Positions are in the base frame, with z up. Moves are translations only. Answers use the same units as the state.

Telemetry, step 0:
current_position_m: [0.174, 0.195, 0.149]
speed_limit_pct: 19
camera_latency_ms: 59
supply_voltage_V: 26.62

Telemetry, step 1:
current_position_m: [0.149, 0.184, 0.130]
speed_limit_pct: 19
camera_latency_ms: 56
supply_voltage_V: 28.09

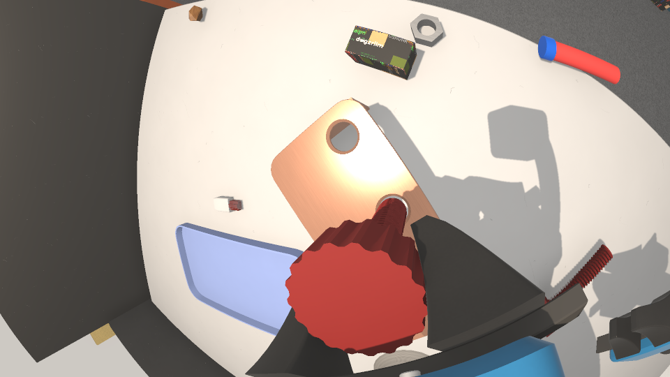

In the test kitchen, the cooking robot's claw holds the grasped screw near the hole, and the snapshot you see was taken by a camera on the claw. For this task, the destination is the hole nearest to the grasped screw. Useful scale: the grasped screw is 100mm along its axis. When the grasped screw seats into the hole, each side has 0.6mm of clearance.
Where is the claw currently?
[0.149, 0.184, 0.130]

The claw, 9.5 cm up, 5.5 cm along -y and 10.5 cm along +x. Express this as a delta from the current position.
[0.105, -0.055, 0.095]

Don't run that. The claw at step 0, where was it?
[0.174, 0.195, 0.149]
